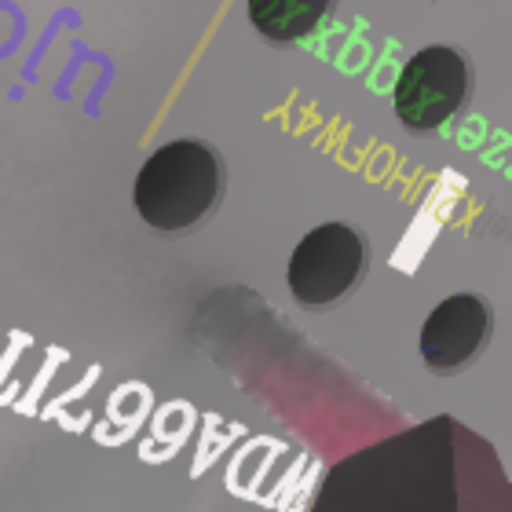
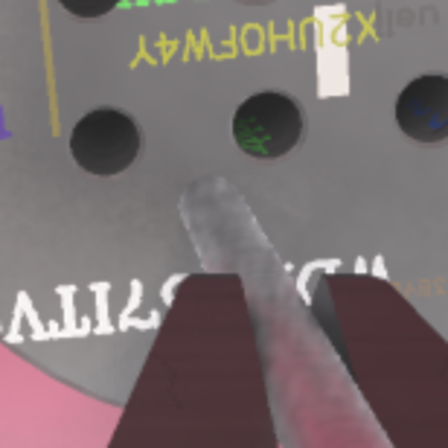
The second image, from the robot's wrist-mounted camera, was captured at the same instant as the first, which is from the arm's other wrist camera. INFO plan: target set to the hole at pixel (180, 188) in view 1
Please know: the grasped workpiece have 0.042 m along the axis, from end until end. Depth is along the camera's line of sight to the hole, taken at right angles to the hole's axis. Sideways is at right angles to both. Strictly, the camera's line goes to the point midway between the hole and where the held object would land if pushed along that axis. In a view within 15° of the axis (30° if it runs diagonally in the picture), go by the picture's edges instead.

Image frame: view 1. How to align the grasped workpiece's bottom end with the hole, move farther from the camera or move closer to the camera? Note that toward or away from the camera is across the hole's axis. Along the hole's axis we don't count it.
closer

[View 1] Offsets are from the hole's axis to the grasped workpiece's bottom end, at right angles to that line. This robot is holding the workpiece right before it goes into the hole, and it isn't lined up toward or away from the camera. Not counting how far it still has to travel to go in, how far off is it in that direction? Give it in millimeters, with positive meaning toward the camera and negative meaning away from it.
-8.9 mm

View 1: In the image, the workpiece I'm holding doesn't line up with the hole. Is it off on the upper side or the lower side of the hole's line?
lower

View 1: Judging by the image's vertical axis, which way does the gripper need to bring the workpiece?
Up
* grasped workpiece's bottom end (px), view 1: (225, 319)
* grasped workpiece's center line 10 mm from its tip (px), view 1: (313, 394)
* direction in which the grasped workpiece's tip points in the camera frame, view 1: [-0.43, -0.30, 0.85]
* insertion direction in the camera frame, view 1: [-0.43, -0.30, 0.85]
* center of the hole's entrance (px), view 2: (105, 144)
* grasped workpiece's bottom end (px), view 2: (210, 204)
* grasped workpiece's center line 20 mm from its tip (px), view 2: (265, 312)
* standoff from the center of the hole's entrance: 0.1 mm
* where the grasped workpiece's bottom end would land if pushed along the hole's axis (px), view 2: (209, 203)
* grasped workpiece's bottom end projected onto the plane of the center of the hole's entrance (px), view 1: (224, 318)

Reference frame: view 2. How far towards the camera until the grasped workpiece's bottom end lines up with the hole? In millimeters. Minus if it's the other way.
8.0

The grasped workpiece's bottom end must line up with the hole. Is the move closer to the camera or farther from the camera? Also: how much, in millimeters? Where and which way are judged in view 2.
8.0 mm closer
